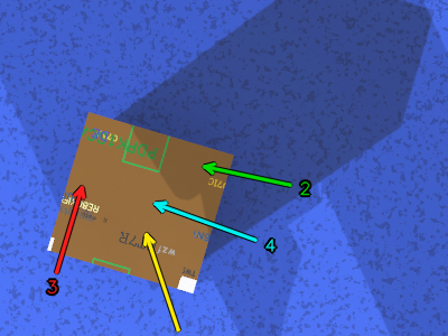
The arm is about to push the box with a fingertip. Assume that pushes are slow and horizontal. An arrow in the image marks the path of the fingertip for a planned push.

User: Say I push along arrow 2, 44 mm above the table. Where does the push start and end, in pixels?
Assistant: From (290, 185) to (204, 166)

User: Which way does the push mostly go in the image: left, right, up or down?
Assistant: left

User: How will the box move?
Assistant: It slides, and turns counterclockwise by about 15° (seen from above).
